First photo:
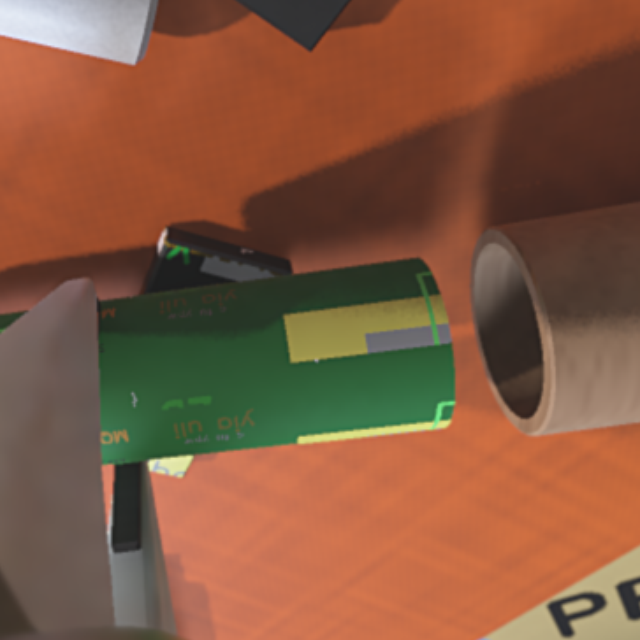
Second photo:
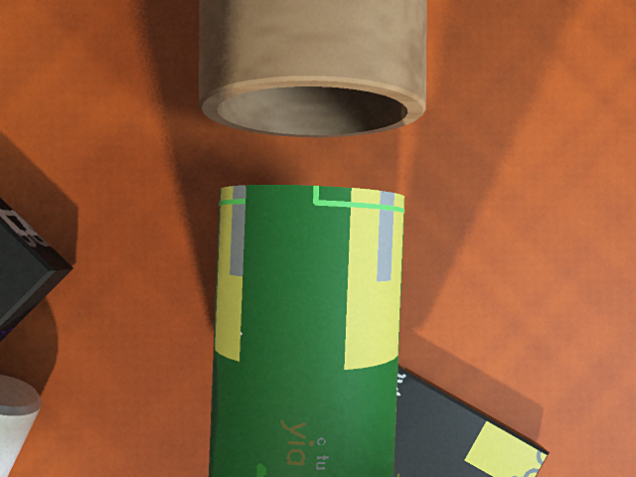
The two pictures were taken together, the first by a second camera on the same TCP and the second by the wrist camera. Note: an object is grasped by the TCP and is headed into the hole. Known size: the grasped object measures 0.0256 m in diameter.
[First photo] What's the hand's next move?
It's lined up and straight, so slide it straight in.
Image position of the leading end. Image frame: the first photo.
(427, 341)
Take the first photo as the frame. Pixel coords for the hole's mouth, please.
(505, 330)
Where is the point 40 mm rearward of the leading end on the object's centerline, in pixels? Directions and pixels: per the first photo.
(163, 374)
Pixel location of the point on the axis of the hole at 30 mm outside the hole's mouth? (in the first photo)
(300, 361)
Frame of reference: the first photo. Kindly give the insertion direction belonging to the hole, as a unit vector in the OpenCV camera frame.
[0.98, -0.16, -0.13]
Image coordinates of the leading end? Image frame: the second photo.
(312, 194)
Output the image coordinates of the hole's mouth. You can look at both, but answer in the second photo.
(312, 115)
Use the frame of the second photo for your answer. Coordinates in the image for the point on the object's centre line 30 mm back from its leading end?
(304, 407)
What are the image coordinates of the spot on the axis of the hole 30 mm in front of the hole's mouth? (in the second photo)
(310, 329)
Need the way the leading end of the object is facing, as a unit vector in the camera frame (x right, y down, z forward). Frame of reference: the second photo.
[0.04, -1.00, -0.01]
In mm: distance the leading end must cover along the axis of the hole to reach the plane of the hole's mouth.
11 mm
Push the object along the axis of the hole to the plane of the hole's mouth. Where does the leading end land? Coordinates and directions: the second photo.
(313, 115)
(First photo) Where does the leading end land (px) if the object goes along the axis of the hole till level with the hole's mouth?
(504, 330)
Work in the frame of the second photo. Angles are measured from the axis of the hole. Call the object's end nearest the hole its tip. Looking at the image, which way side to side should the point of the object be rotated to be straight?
Left
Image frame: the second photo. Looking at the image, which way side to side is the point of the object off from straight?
Right
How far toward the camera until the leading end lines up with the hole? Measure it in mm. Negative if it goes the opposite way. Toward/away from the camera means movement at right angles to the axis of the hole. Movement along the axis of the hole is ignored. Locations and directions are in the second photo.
0
